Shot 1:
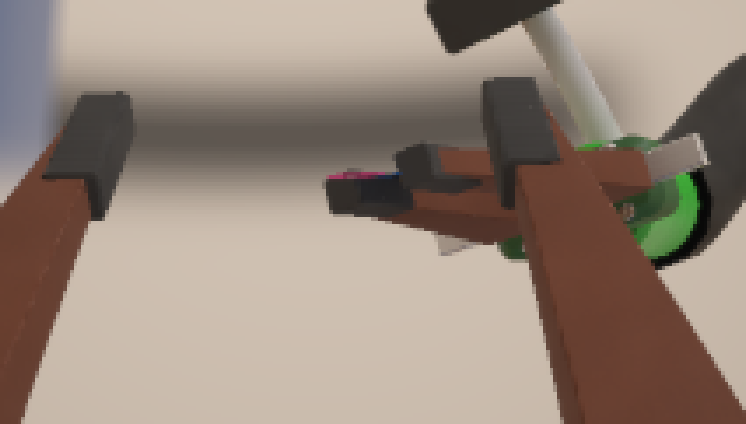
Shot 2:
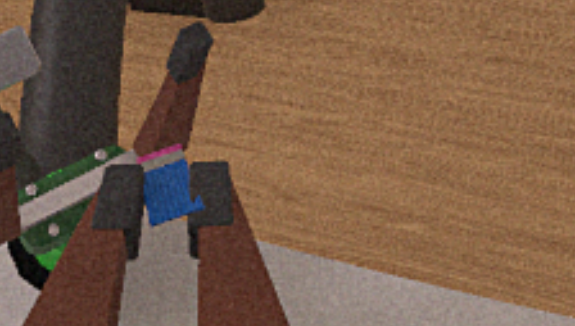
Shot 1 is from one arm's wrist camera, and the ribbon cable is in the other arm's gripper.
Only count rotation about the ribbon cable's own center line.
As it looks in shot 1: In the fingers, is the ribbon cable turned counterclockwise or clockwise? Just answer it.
clockwise

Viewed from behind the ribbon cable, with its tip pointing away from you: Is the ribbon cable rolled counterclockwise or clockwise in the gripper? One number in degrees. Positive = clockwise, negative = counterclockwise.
-14.6

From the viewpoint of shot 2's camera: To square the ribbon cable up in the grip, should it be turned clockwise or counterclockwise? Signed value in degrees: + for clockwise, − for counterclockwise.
14.6
